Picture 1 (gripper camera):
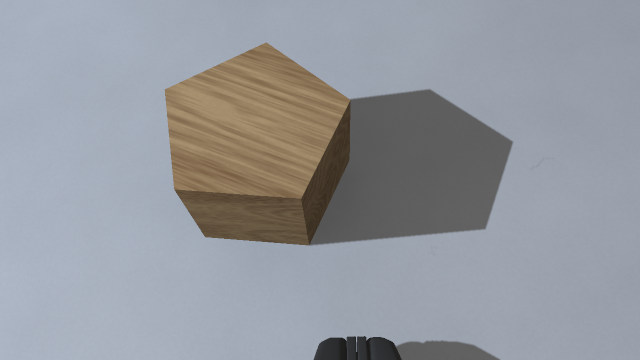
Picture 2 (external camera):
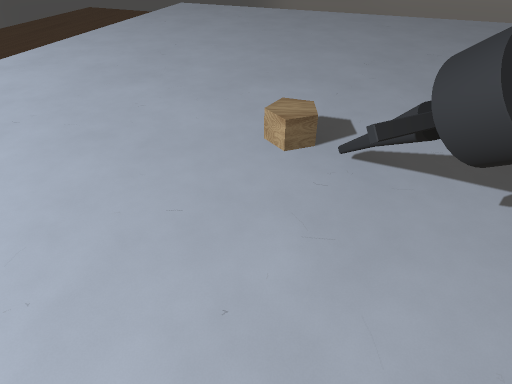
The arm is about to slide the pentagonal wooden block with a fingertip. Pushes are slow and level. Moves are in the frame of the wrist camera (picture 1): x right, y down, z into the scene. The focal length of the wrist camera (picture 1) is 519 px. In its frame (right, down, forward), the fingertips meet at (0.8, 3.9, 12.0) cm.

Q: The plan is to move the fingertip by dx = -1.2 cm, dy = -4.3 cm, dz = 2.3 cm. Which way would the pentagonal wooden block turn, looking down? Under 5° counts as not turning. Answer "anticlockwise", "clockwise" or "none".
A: anticlockwise

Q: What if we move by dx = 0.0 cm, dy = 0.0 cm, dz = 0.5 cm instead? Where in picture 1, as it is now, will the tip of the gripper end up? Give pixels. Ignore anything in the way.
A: (354, 339)
